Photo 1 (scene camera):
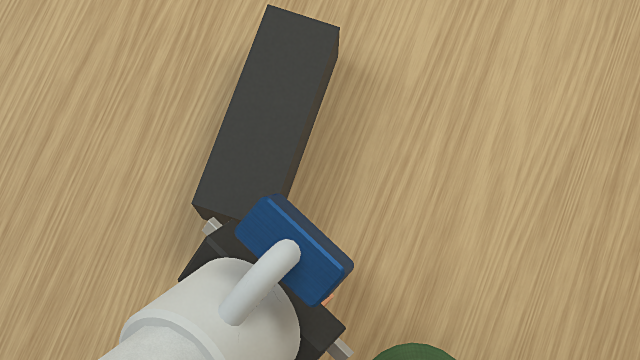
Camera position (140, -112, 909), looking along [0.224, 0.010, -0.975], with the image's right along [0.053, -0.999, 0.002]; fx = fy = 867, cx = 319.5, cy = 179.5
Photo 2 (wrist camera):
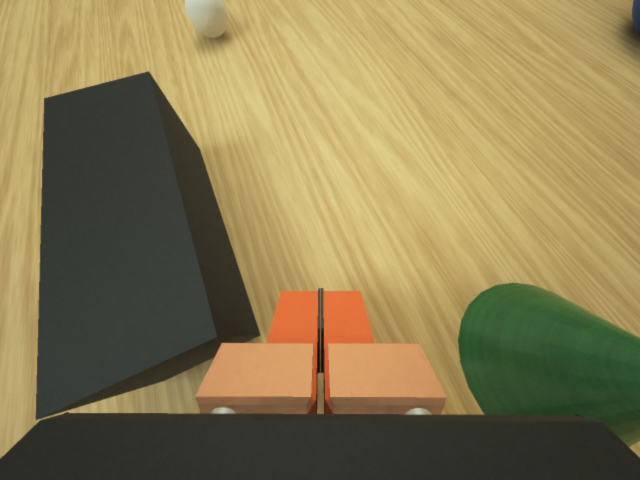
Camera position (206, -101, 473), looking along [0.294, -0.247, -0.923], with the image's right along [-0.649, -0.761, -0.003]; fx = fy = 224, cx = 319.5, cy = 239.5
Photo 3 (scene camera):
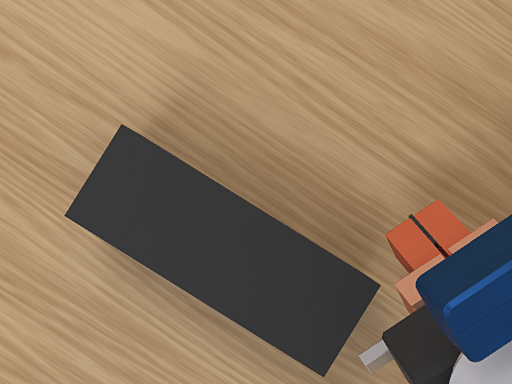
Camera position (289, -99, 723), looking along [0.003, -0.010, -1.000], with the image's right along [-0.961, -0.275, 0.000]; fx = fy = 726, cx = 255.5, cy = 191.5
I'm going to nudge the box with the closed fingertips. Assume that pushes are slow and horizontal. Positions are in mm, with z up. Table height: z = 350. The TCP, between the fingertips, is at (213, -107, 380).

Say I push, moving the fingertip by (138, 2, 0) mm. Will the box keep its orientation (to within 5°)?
No
